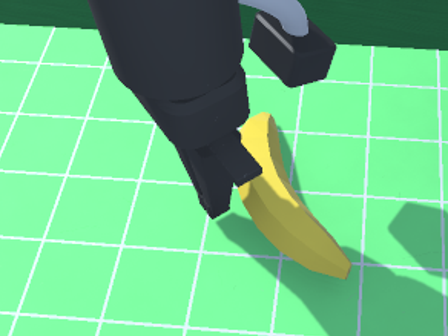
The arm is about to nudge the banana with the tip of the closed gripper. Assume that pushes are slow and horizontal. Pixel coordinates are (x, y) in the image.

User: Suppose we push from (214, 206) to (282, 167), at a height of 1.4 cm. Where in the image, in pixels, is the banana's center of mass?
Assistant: (275, 191)

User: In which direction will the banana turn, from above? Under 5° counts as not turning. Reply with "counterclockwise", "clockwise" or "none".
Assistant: clockwise
